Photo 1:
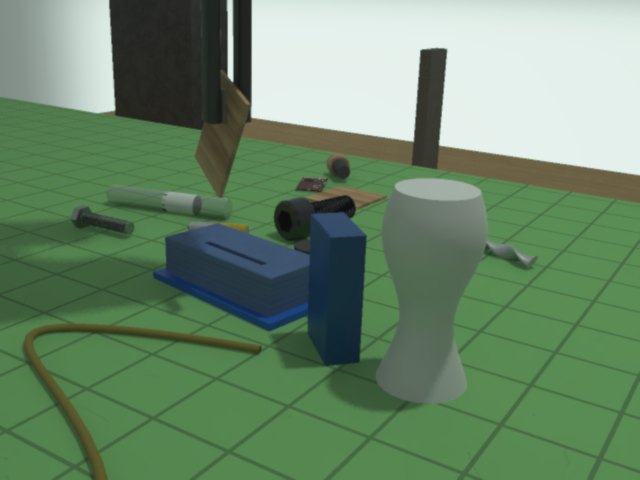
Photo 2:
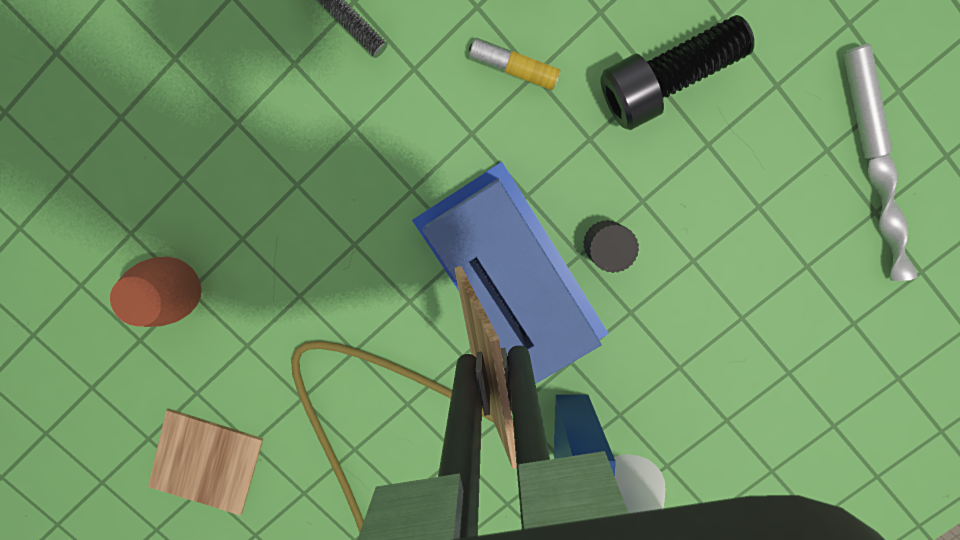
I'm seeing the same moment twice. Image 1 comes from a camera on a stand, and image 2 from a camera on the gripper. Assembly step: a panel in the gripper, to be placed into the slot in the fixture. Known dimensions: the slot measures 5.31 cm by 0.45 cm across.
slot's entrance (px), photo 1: (234, 252)
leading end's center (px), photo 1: (207, 176)
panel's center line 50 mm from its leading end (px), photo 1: (231, 96)
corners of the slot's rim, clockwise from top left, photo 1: (203, 242), (208, 240), (267, 263), (261, 264)
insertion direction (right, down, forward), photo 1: [-0.03, 0.95, 0.32]
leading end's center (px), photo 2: (468, 322)
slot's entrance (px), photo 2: (501, 304)
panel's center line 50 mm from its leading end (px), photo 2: (500, 396)
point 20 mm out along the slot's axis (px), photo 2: (502, 316)
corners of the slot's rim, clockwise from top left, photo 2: (468, 262), (476, 257), (534, 345), (526, 350)
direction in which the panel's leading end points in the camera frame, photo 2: [-0.23, -0.39, 0.89]
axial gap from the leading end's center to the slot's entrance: 46 mm
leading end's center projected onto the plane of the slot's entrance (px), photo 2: (472, 294)
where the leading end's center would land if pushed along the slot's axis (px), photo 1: (209, 251)

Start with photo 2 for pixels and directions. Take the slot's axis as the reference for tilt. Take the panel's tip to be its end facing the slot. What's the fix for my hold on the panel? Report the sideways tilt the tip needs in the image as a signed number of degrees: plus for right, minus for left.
14°

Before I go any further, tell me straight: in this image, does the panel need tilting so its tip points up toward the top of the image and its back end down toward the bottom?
No

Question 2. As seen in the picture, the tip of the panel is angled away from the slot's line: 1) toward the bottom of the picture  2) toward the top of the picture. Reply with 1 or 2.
2

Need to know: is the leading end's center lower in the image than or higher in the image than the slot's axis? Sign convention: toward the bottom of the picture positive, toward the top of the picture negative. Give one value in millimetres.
-5

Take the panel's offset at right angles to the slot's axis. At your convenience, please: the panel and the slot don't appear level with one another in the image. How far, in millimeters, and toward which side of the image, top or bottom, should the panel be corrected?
Toward the bottom, 5 mm

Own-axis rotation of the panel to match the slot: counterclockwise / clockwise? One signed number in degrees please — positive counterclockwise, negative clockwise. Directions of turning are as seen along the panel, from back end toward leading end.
22

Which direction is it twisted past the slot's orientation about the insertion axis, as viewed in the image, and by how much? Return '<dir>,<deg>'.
clockwise,22
